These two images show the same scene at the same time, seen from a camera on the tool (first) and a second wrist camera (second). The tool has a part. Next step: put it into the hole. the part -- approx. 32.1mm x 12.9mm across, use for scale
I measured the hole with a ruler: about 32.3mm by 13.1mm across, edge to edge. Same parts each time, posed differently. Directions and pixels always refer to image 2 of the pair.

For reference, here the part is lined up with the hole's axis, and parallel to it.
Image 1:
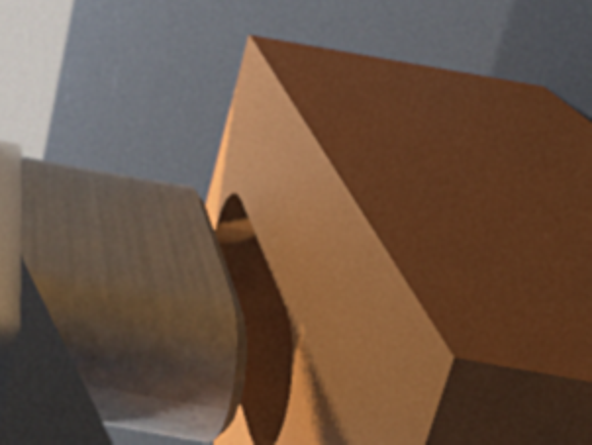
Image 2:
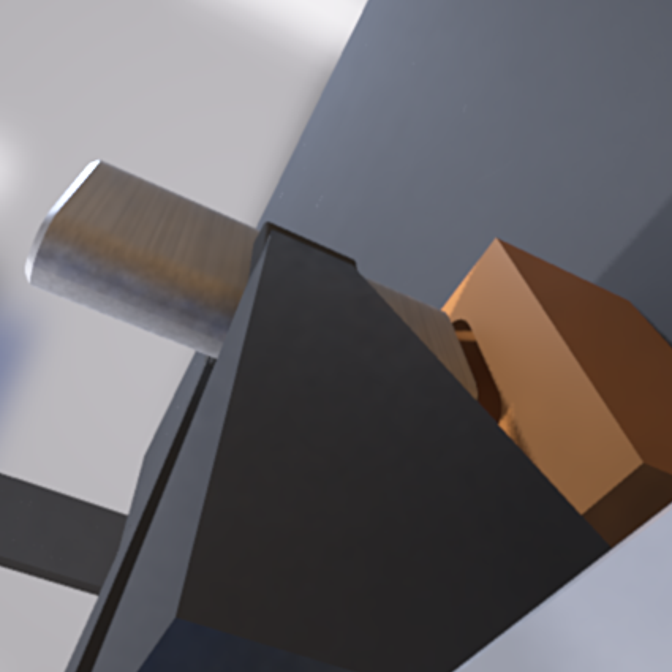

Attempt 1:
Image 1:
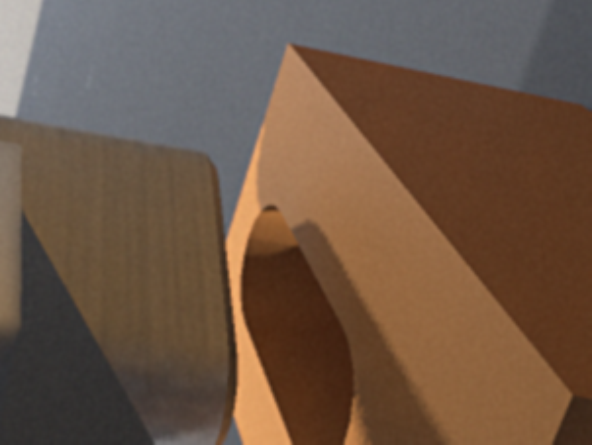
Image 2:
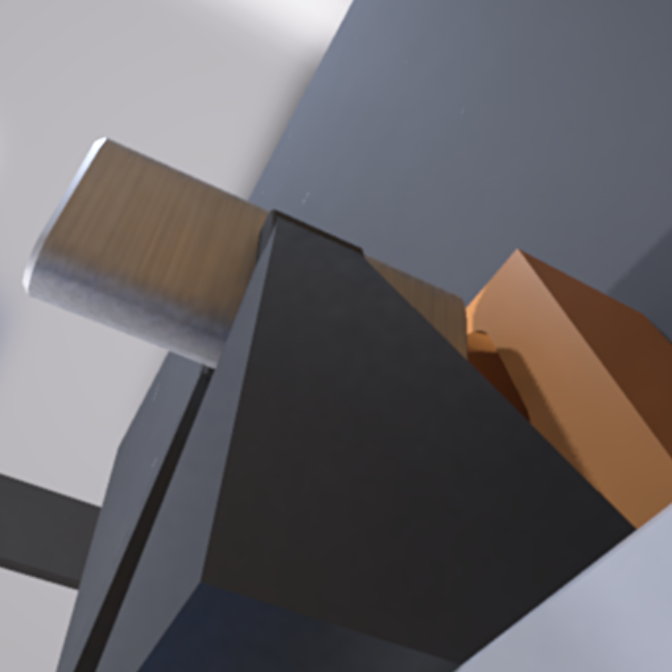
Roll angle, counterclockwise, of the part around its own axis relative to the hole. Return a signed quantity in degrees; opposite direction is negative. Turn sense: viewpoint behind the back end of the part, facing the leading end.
-21
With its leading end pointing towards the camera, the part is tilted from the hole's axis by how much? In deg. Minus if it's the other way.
3
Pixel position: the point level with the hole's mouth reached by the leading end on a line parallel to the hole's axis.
(479, 384)

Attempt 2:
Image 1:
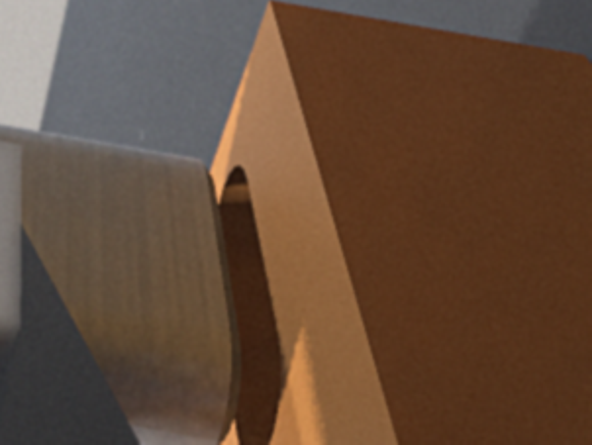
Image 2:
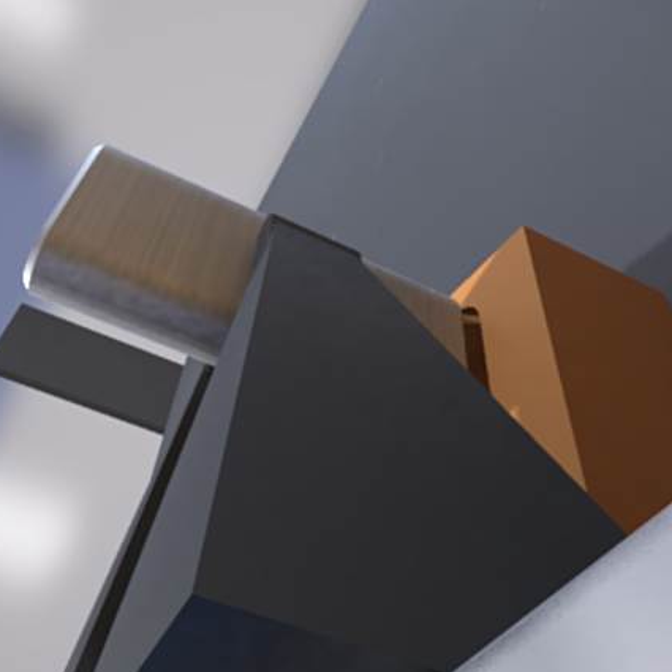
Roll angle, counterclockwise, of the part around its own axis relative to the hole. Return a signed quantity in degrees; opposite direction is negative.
0
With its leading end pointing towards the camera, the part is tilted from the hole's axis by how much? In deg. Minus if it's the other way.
0
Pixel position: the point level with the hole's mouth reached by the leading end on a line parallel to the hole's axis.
(461, 377)

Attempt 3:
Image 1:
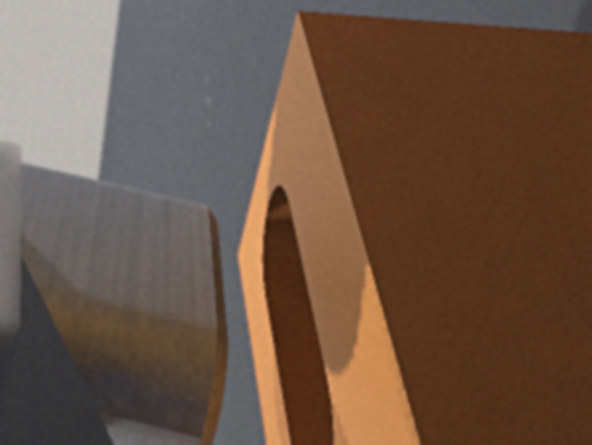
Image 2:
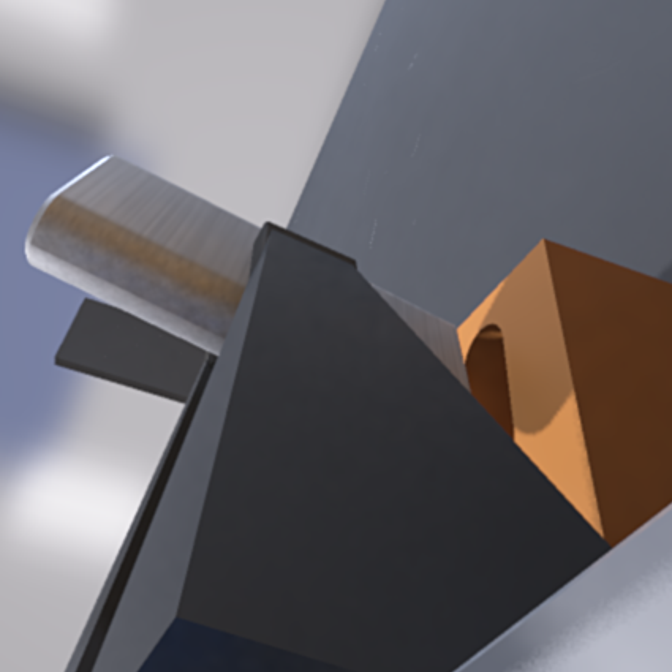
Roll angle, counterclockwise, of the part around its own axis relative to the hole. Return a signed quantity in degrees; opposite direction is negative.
18
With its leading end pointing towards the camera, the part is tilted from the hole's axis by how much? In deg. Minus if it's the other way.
2
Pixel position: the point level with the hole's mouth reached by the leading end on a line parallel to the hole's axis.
(486, 401)

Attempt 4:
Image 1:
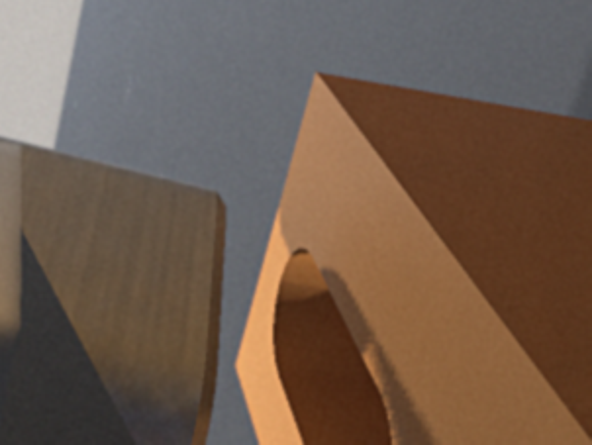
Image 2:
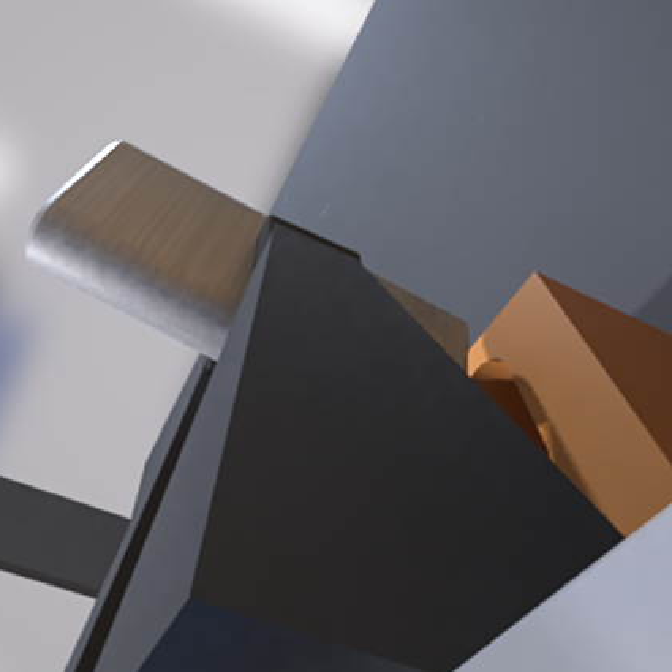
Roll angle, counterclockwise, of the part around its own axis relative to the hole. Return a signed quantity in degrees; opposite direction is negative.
-12
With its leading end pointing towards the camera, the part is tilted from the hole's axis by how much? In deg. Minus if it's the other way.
8
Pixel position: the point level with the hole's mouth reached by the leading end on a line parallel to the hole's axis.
(493, 408)

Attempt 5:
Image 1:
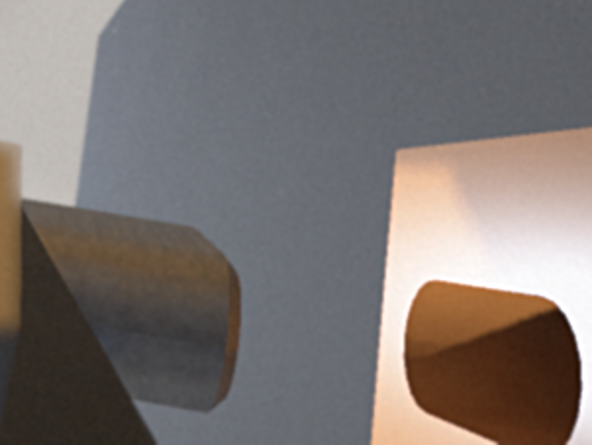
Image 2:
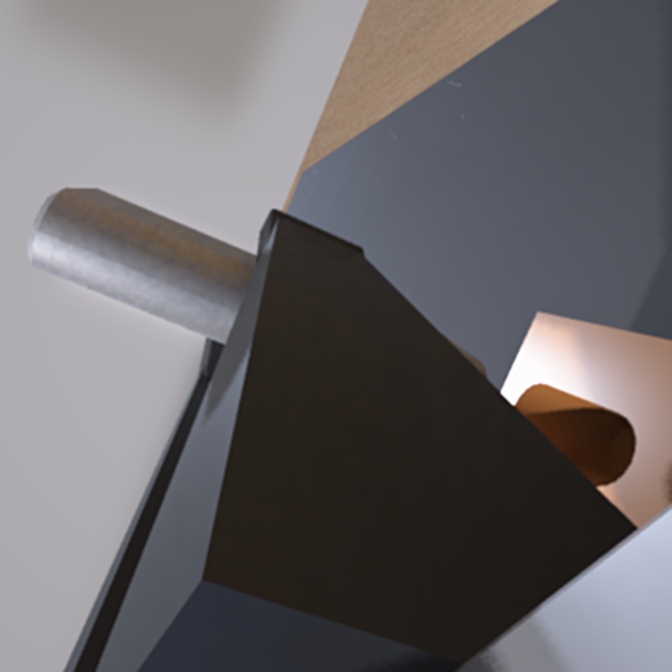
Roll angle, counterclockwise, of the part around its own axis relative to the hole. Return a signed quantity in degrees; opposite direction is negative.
-6
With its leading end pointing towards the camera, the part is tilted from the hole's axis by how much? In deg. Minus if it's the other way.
5
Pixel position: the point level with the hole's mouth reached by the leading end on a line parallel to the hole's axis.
(564, 429)
